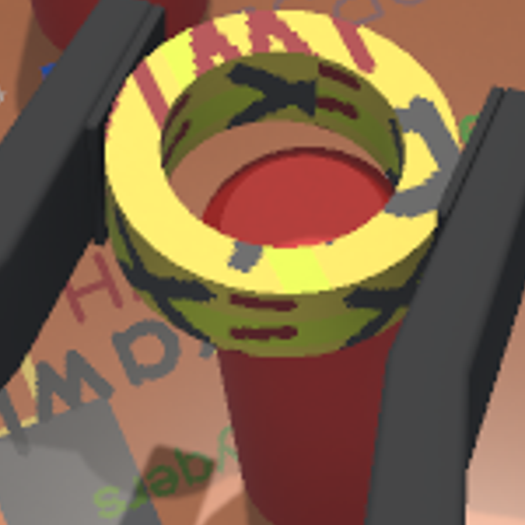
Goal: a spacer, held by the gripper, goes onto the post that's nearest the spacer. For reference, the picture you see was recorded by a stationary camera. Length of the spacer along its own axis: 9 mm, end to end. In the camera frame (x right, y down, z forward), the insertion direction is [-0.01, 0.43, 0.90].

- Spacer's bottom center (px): (280, 215)
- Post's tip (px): (304, 229)
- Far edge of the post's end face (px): (293, 157)
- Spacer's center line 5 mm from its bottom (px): (282, 178)
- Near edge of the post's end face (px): (314, 304)
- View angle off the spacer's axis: 36°
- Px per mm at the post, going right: 12.6
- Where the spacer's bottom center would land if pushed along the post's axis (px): (283, 233)
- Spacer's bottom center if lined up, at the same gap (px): (301, 211)
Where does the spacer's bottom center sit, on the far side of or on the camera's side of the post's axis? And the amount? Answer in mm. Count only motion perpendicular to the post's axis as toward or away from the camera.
Camera's side, 0.1 mm
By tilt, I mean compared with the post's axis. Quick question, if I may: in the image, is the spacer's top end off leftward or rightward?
It is off 6° rightward.
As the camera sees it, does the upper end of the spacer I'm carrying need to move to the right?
No
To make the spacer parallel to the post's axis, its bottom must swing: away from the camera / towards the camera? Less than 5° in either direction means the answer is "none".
Away
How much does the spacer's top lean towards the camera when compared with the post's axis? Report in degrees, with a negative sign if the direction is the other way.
-7
